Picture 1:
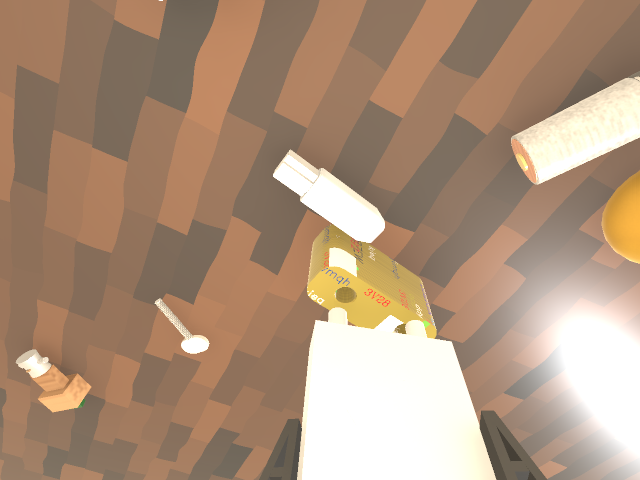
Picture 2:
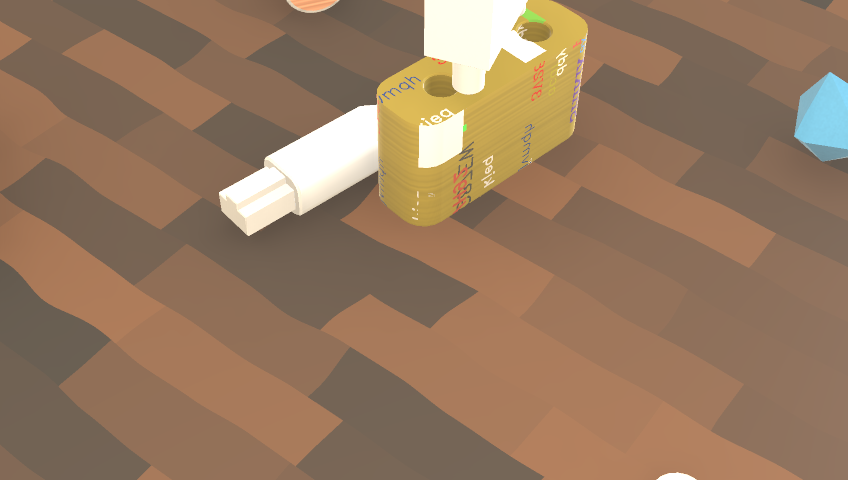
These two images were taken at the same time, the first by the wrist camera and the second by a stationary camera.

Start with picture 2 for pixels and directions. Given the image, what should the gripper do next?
Turn the grasped panel 27 degrees clockwise, as seen from its tail end. Then slide it straight in.
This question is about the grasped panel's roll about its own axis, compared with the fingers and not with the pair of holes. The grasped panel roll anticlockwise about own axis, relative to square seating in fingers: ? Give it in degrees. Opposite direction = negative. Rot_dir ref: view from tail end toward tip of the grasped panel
-18
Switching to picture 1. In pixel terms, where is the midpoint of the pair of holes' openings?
(375, 314)
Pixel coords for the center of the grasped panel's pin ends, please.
(376, 319)
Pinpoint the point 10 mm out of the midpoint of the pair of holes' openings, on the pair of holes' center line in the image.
(377, 331)
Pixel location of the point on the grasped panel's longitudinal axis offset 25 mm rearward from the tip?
(381, 368)
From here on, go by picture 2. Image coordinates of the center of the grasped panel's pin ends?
(490, 46)
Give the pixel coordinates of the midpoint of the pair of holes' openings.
(488, 56)
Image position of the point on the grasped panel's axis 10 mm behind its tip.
(492, 13)
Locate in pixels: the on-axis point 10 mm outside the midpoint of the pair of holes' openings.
(491, 23)
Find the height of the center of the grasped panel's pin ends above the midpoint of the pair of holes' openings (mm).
3 mm
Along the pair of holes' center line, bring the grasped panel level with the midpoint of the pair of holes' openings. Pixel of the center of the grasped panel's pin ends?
(489, 56)
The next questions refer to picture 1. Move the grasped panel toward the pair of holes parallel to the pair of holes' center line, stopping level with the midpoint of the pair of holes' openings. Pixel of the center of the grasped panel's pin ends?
(375, 314)
